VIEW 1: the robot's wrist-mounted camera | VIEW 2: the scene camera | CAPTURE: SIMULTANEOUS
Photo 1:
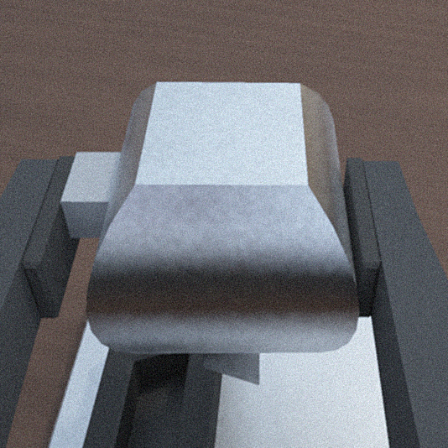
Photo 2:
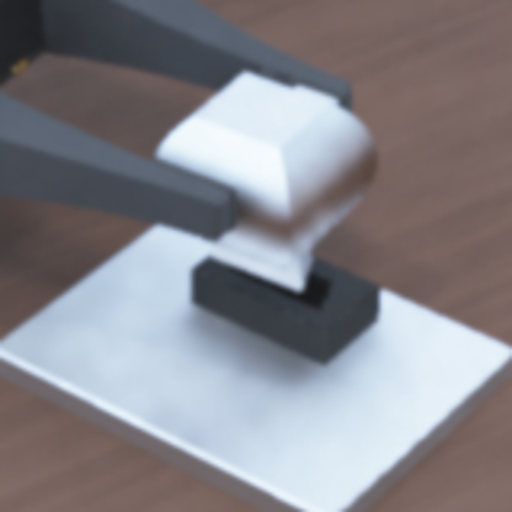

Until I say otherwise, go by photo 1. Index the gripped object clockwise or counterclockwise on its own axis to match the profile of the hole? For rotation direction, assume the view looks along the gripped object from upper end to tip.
clockwise

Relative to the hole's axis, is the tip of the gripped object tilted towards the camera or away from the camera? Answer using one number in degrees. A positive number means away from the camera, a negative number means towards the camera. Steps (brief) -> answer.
If it were straight, the gripped object would be seen about 39° from end-on
It's seen about 37° from end-on
Its upper end leans 39 - 37 = 2° towards the camera, so its tip points away from the camera
Answer: 2

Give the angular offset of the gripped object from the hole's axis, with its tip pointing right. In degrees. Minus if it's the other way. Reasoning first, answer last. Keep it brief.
Tip at (233, 326)
30 mm back along its center line: (227, 181)
If it were straight, that would be at (219, 176)
The difference has a component of 7.2 px right
At about 7.83 px/mm, that's 7.2 / 7.83 = 0.9 mm
Its upper end leans asin(0.9 / 30) = 2° that way, so its tip points left
Answer: -2

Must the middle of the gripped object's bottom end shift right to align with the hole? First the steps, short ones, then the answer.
Tip at (233, 326), hole at (152, 403)
Gap along the axis ≈ 13.9 mm
Pushed straight in, it lands at (238, 377)
Its miss has a component of 89.1 px right
Scale that way ≈ 5.98 px/mm
Offset = 89.1 / 5.98 = 14.9 mm
Answer: no

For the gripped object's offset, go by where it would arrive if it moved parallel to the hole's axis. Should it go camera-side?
Yes.
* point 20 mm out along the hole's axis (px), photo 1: (132, 326)
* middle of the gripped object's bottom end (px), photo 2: (266, 263)
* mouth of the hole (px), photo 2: (285, 276)
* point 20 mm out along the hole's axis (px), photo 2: (287, 198)
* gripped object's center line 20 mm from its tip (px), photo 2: (264, 184)
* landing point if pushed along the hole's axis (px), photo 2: (265, 317)

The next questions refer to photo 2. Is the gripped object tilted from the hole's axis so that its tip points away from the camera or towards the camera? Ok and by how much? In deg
1° away

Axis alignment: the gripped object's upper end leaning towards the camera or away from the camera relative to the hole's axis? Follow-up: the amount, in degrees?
1° towards
